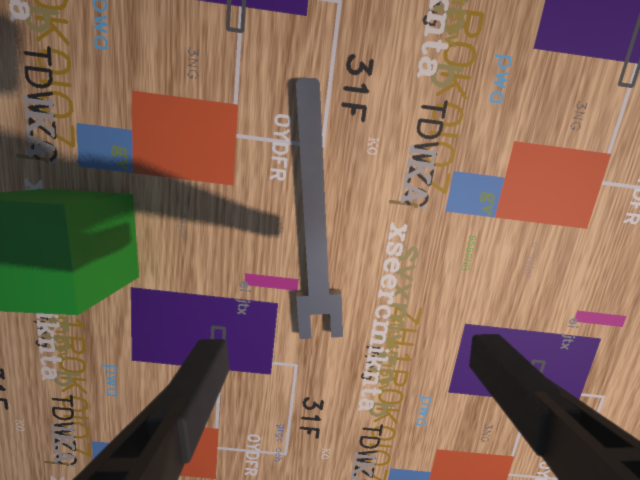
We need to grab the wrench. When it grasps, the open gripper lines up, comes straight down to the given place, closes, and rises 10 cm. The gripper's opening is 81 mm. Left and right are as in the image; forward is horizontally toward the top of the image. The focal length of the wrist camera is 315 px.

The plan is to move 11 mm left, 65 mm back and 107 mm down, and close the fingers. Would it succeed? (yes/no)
no
